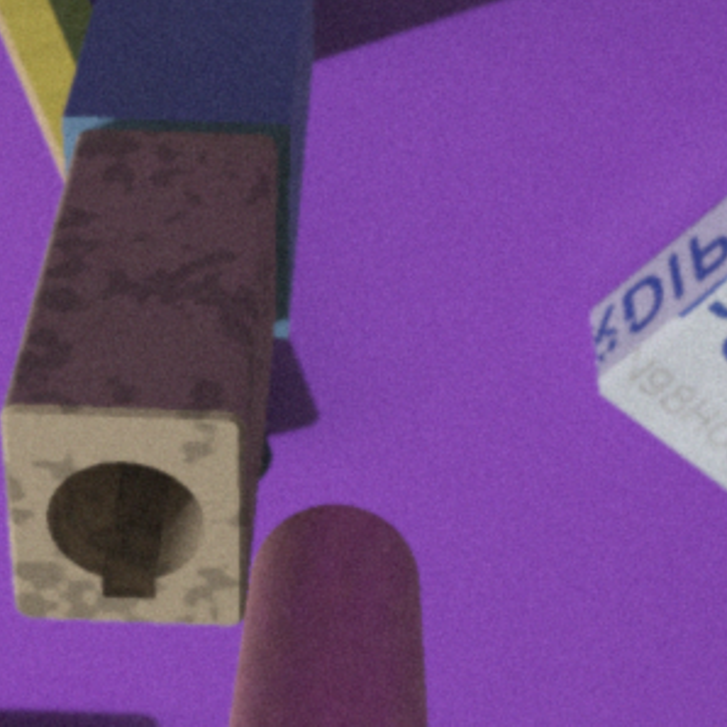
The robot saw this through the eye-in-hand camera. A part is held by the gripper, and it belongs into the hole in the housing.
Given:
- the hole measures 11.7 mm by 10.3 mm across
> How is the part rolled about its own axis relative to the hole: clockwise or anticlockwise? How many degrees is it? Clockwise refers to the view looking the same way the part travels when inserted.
Clockwise, 1°
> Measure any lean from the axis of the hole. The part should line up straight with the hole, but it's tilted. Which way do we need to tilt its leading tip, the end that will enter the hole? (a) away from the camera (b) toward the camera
b
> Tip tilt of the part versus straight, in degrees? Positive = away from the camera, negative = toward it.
+21°
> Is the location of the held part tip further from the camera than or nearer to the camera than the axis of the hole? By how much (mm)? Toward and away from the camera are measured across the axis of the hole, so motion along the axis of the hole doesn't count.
Nearer, 14 mm
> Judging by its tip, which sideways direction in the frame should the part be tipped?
Left
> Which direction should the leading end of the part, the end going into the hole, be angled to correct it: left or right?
left
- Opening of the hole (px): (125, 522)
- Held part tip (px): (335, 582)
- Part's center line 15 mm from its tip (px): (329, 713)
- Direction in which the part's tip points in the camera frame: [0.01, -0.13, 0.99]
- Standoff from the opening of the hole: 18 mm
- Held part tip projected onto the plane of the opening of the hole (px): (345, 369)
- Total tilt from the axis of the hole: 22°
